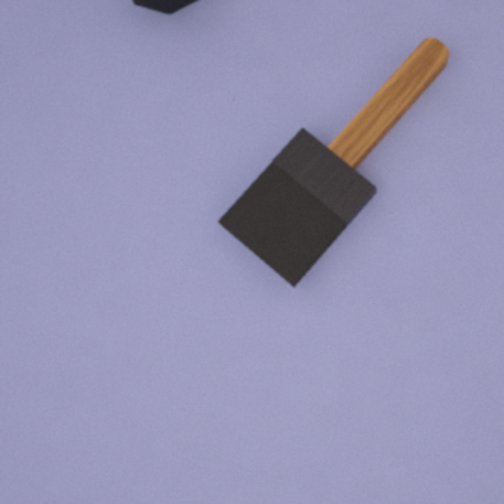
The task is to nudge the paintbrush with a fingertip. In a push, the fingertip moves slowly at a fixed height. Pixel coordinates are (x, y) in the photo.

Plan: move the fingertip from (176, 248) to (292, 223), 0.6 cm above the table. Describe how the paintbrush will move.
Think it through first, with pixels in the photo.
In the photo, it goes mostly right.
The center of mass is at (331, 169).
The push's line passes below the center of mass.
Pushing right, below the center of mass, turns it counterclockwise.
Answer: It slides, and turns counterclockwise by about 10° (seen from above).
